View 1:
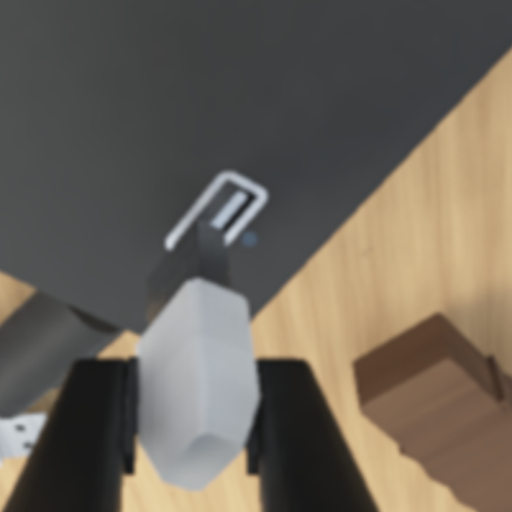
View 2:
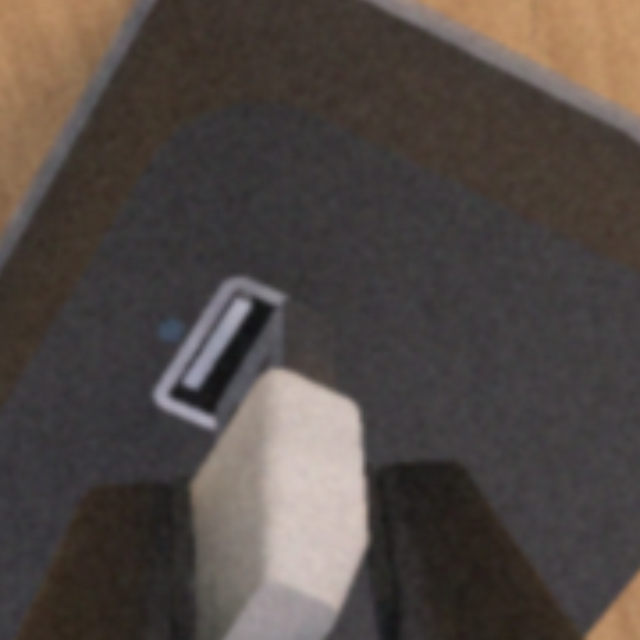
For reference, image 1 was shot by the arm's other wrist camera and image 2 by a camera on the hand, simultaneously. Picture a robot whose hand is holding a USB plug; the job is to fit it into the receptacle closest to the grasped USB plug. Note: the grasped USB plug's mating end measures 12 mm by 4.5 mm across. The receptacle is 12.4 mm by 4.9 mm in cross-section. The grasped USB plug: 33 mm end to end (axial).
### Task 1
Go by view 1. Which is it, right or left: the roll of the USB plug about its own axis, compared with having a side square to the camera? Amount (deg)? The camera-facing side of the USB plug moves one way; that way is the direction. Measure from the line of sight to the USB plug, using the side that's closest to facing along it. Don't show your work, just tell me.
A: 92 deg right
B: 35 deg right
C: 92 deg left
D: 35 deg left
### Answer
B

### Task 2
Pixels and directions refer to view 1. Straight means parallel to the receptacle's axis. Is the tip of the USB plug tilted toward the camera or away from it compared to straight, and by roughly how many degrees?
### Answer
Toward the camera, 2°

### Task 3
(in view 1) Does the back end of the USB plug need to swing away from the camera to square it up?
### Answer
No

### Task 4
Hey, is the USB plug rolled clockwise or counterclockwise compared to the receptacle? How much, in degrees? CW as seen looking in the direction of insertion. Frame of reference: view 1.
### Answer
1 deg counterclockwise

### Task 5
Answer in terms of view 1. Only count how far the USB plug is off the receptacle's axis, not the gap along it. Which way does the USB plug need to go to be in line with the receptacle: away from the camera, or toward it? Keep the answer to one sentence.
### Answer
It needs to go toward the camera.

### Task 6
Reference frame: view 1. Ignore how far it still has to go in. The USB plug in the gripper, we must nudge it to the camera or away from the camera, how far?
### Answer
To the camera, 2 mm.

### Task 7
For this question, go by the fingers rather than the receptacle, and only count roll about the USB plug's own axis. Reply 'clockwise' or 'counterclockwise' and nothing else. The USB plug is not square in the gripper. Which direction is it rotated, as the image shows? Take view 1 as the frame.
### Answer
clockwise

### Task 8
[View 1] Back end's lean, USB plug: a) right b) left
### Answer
a

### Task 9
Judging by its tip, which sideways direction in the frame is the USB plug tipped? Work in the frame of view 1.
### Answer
Left
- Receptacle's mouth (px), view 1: (215, 220)
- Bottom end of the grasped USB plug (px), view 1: (184, 255)
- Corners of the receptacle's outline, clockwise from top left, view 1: (227, 177), (259, 195), (204, 259), (173, 243)
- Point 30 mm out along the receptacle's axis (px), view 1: (220, 393)
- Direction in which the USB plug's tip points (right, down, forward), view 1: [-0.06, -0.73, 0.69]
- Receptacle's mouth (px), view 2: (226, 353)
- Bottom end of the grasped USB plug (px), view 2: (273, 363)
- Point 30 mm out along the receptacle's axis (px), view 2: (237, 604)
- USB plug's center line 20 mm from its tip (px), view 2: (271, 519)
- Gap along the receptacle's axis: 5 mm
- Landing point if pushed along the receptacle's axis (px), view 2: (271, 331)
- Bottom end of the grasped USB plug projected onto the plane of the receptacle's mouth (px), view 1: (184, 231)
